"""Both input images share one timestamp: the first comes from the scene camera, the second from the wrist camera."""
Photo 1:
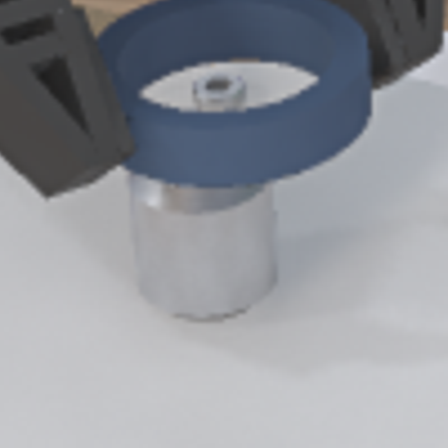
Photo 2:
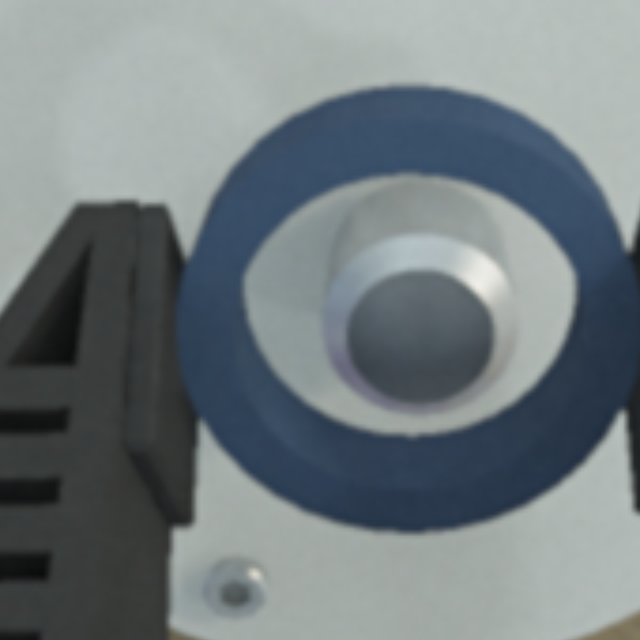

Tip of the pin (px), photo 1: (198, 158)
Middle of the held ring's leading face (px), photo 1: (231, 115)
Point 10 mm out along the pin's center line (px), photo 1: (192, 80)
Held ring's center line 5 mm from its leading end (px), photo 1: (227, 74)
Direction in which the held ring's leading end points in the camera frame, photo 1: [0.04, 0.84, 0.54]
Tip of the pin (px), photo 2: (420, 338)
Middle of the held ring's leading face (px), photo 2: (410, 292)
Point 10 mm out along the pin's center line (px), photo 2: (422, 396)
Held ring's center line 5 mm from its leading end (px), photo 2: (410, 325)
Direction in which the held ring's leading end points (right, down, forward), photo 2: [-0.02, -0.42, 0.91]
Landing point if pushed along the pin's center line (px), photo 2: (409, 242)
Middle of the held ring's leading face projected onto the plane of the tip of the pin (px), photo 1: (237, 191)
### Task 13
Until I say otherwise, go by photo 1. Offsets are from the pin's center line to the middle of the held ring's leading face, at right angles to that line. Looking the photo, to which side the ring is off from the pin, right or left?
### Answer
Right
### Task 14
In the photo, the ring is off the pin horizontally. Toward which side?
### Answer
The right side
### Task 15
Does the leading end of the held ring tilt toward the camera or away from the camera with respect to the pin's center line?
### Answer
Toward
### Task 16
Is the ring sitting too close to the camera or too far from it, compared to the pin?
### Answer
Too close
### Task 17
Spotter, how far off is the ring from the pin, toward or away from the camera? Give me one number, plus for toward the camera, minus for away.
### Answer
+6.9 mm
